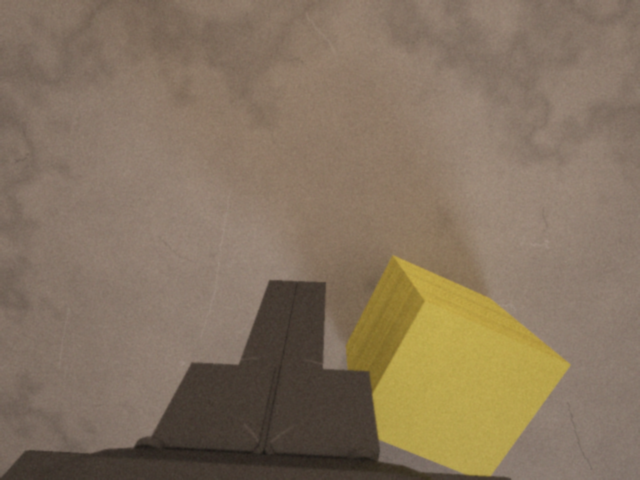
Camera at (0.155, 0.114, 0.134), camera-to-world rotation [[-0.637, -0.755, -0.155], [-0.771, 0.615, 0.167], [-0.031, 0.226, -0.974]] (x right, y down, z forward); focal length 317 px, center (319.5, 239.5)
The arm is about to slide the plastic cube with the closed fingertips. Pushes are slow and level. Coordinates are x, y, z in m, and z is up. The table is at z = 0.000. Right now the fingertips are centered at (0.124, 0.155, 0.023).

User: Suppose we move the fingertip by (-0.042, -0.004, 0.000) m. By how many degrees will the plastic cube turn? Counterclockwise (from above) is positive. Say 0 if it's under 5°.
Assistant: 34
